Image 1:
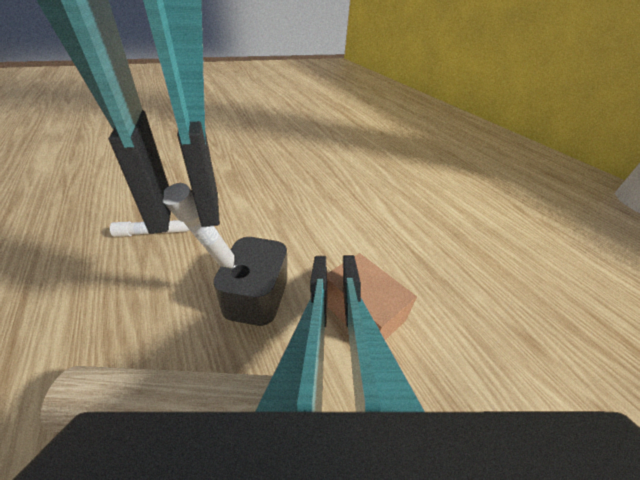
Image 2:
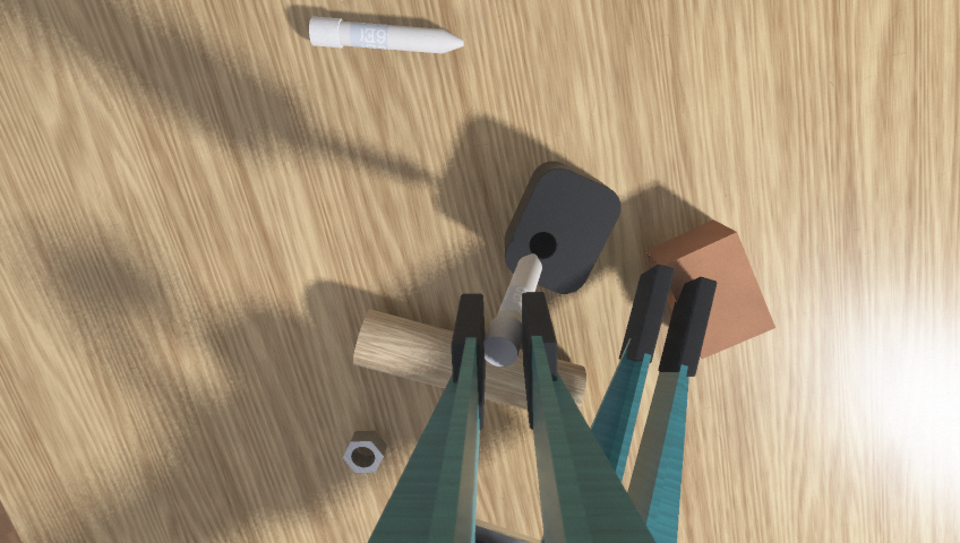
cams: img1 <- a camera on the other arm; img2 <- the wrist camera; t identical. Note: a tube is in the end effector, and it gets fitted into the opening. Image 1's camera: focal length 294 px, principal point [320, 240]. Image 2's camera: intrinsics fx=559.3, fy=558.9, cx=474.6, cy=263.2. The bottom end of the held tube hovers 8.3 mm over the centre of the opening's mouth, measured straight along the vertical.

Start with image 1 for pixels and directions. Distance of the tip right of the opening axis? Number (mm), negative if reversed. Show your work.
Tip at [231, 266], opening at [240, 271]
Gap along the axis ≈ 8.3 mm
Pushed straight in, it lands at [233, 275]
Its miss has a component of 7.7 px left
Scale that way ≈ 1.66 px/mm
Offset = 7.7 / 1.66 = 4.6 mm
Final answer: -4.6
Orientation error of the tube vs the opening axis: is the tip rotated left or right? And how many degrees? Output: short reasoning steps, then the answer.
Tip at [231, 266]
50 mm back along its center line: [193, 216]
If it were straight, that would be at [217, 196]
The difference has a component of 26.6 px left
At about 2.23 px/mm, that's 26.6 / 2.23 = 11.9 mm
Its rear end leans asin(11.9 / 50) = 14° that way, so its tip points right
Final answer: right, 14°
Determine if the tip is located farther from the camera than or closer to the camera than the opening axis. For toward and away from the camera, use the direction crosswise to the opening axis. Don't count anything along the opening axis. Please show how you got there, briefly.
Image 1: tip at [231, 266], opening at [240, 271]
Image 2: tip at [533, 256], opening at [542, 245]
Let g be the gap along the axis, d the offset away from image 1's camera, and s the offset to the right in image 1
s ≈ -4.7 mm
In image 1 it looks 4.0 mm out along the axis: 0.68 g + 0.73 d + 0.01 s = 4.0
In image 2 it looks 3.1 mm out along the axis: 0.25 g - 0.94 d + 0.23 s = 3.1
Solving: g = 8.3 mm, d = -2.2 mm
Final answer: closer
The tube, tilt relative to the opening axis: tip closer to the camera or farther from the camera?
farther
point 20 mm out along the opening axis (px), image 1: [236, 248]
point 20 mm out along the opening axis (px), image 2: [546, 257]
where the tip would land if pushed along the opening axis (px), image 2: [532, 251]
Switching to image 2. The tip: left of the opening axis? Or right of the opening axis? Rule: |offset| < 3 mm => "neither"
left
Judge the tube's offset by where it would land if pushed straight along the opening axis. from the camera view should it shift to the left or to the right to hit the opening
to the right
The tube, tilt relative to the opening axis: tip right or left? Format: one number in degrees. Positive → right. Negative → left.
13
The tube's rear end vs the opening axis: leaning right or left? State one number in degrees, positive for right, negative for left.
-13
